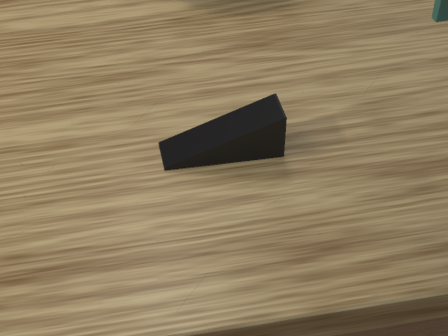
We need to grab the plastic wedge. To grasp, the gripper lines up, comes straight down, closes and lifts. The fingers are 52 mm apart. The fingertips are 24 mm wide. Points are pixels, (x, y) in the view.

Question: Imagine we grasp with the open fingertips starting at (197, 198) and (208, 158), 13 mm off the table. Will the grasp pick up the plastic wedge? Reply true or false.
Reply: false
